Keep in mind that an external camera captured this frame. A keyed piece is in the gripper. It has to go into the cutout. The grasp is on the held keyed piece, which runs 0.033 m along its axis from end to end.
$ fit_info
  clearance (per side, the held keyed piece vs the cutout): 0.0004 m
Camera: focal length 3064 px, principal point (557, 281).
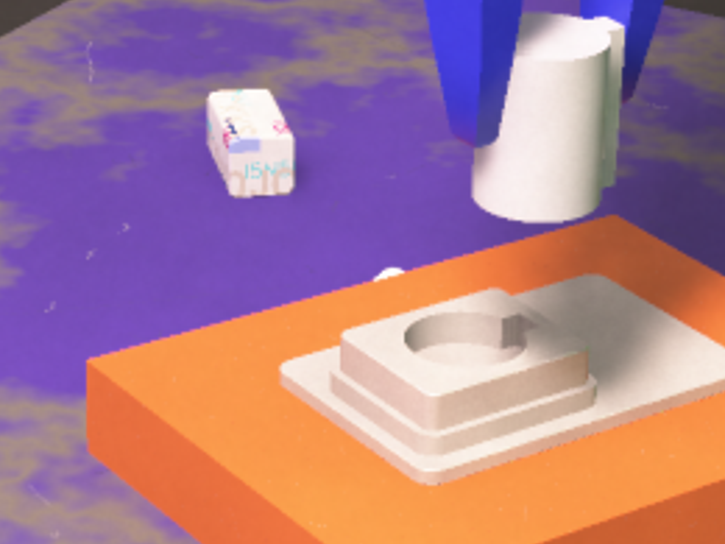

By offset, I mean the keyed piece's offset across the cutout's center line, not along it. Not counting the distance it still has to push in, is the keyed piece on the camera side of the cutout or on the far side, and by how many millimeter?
On the camera side, 27 mm.

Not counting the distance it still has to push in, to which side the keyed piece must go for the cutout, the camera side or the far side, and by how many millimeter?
To the far side, 27 mm.

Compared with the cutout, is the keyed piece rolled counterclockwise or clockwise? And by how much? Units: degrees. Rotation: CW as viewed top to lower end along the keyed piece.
Clockwise, 3 degrees
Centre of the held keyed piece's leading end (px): (536, 195)
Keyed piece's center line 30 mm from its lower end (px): (544, 52)

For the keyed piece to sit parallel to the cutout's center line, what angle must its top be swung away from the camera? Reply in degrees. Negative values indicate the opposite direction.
0
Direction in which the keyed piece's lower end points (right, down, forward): [-0.05, 0.90, 0.43]
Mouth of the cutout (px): (465, 339)
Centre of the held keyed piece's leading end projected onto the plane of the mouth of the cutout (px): (524, 402)
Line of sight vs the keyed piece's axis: 66 degrees
